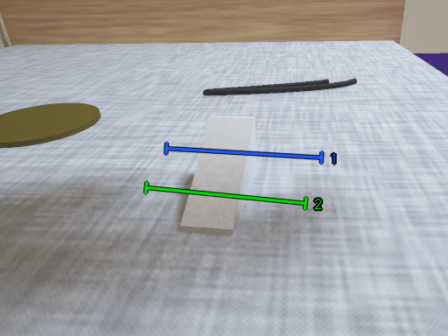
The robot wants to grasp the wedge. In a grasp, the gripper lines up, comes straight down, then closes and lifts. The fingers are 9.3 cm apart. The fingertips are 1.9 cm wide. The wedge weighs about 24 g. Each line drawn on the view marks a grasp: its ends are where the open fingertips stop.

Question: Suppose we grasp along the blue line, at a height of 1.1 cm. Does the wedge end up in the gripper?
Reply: Yes
